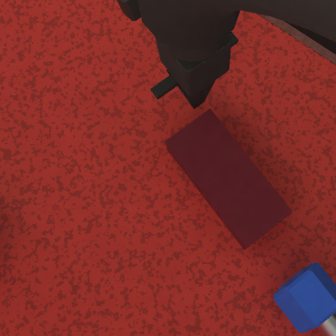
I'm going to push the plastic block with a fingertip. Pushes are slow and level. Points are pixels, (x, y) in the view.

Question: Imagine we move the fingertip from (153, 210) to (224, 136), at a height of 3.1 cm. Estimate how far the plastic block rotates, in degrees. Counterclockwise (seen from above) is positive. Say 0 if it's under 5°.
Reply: -42
